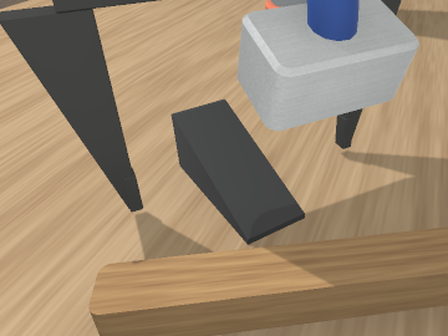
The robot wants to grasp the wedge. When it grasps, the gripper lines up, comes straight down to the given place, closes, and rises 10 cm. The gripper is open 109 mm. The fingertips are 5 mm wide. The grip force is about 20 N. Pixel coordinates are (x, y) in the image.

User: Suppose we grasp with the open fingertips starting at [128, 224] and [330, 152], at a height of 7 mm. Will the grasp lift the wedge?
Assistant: Yes.
